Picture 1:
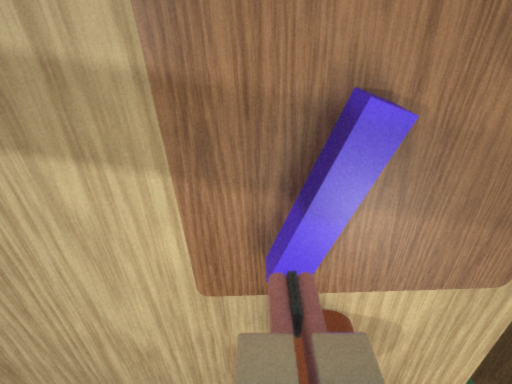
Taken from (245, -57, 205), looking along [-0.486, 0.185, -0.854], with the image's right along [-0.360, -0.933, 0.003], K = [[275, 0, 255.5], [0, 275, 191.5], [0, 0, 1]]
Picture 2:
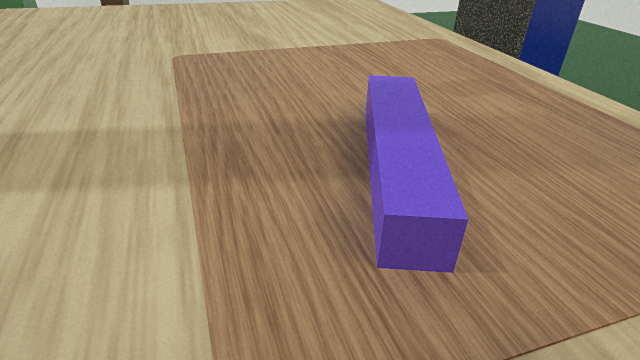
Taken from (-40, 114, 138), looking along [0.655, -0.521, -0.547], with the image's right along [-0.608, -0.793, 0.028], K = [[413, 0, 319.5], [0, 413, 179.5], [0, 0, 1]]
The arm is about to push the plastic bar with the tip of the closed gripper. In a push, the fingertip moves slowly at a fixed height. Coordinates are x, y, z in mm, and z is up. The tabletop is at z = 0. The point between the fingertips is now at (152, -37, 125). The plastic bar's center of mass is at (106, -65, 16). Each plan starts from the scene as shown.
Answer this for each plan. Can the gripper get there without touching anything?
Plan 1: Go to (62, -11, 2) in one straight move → No.
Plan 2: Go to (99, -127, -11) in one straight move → No.
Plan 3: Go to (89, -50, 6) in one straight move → No.
